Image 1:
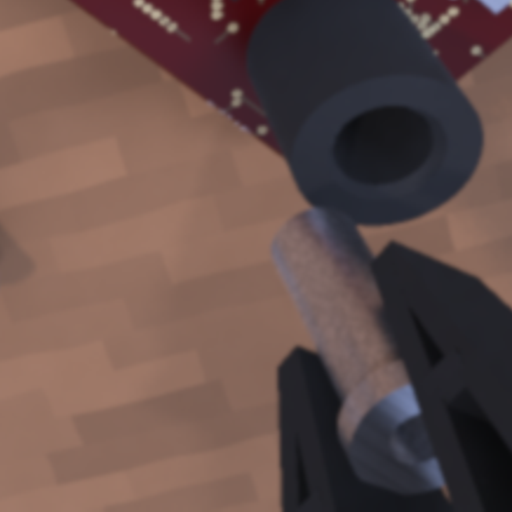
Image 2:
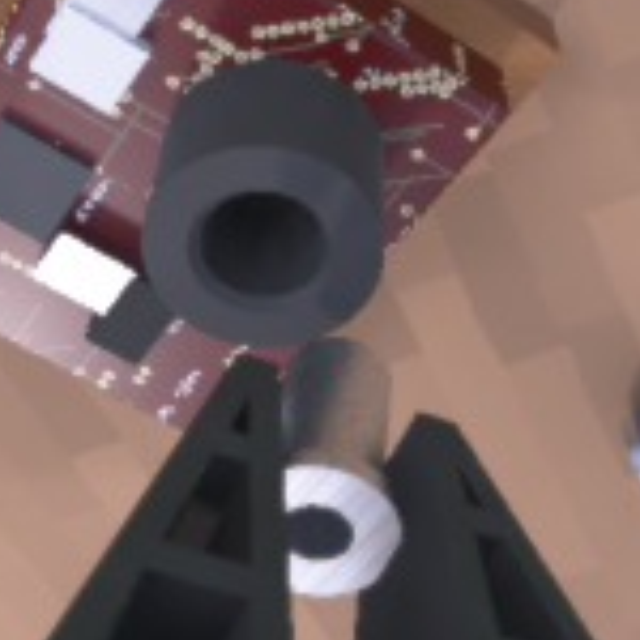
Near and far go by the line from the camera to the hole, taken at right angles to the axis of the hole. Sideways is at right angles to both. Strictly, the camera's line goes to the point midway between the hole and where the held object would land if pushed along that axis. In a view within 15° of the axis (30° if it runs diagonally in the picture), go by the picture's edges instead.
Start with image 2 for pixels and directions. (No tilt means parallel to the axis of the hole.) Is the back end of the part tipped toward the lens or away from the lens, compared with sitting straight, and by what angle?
Toward the lens, 4°
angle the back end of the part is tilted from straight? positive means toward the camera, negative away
+4°
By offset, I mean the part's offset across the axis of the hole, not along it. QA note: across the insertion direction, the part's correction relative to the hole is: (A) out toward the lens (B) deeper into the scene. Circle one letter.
A
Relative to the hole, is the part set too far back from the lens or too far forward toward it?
Too far back from the lens, 9 mm.
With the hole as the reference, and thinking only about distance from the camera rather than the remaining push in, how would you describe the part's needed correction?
Closer to the camera
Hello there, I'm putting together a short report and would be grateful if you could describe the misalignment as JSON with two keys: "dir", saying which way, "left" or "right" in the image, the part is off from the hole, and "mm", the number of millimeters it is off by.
{"dir": "right", "mm": 7}
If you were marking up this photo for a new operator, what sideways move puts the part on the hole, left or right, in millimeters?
Left, 7 mm
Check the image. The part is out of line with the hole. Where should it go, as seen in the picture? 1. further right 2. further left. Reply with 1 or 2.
2
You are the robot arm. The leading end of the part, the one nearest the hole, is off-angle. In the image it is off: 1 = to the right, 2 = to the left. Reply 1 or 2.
1
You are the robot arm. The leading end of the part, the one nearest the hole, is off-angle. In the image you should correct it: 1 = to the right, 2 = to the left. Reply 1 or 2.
2
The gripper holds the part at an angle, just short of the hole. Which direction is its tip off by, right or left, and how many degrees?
Right, 4 degrees
